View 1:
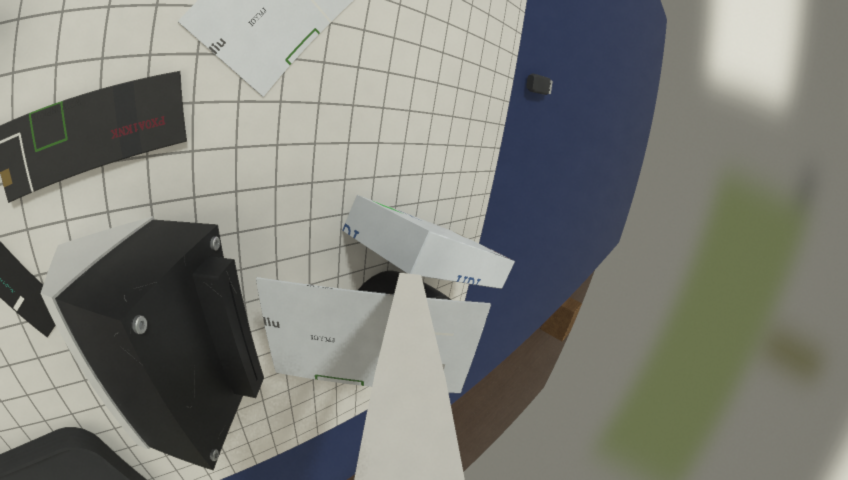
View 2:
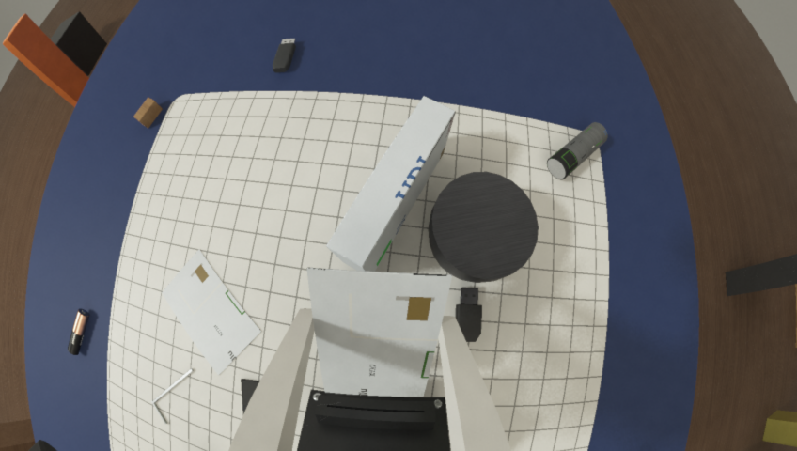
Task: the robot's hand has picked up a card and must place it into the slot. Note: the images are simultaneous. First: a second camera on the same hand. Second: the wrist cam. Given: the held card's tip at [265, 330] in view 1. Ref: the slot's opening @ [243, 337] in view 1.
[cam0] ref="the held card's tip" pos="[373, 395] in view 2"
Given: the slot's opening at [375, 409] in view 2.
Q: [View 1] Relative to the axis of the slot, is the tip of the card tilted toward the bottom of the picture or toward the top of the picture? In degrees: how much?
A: 2 degrees up

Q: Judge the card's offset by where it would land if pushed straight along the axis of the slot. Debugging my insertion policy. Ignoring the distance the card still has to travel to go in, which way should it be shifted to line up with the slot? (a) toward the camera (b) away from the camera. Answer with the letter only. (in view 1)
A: a

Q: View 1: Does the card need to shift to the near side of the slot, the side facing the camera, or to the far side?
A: near

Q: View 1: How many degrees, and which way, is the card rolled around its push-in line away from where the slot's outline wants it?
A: 2° counterclockwise.

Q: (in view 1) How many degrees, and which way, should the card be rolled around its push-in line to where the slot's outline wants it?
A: 2° clockwise.

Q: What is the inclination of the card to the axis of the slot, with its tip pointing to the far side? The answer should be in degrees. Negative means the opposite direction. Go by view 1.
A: -1
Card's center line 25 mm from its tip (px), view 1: [323, 340]
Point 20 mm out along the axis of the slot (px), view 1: [288, 344]
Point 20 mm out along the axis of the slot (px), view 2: [374, 392]
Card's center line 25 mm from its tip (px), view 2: [374, 369]
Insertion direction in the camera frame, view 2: [-0.04, 0.88, 0.48]
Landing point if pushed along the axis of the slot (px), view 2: [374, 402]
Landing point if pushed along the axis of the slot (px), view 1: [247, 327]

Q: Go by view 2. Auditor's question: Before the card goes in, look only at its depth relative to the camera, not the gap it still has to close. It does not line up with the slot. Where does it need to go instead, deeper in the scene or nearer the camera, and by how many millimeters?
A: Nearer the camera, 5 mm

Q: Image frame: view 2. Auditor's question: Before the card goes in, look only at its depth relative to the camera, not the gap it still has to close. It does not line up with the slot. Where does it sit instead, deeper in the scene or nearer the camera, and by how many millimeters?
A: Deeper in the scene, 5 mm
